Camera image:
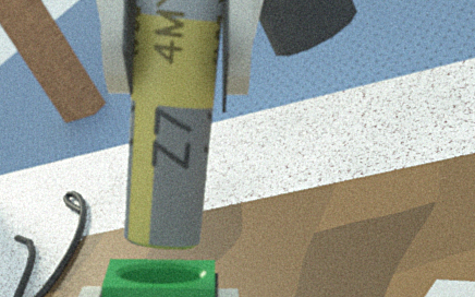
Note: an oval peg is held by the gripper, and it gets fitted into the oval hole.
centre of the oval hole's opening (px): (160, 273)
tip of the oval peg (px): (161, 243)
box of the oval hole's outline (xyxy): [119, 264, 200, 282]
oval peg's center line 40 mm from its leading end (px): (177, 34)
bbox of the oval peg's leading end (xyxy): [129, 238, 193, 249]
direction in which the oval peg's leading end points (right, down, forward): [-0.10, 0.90, 0.43]
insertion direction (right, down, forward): [-0.02, 0.89, 0.45]
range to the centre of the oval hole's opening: 15.5 cm
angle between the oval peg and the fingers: 39 deg
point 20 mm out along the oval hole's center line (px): (158, 174)
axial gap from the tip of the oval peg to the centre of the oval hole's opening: 4 mm
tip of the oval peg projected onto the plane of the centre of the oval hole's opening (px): (161, 262)
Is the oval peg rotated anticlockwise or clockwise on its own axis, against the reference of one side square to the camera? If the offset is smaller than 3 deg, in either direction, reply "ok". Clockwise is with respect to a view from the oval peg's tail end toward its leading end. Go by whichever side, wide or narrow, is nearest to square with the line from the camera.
ok
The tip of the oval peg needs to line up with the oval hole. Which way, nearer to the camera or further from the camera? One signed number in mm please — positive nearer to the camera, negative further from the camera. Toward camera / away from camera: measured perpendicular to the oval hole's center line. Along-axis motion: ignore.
5
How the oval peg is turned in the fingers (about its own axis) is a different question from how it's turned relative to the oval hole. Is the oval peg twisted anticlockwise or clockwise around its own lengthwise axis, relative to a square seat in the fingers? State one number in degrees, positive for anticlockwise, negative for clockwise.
1
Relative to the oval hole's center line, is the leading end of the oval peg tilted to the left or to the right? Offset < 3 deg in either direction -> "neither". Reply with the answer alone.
left
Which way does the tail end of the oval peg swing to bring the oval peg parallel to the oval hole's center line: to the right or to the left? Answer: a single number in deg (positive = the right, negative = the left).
-5
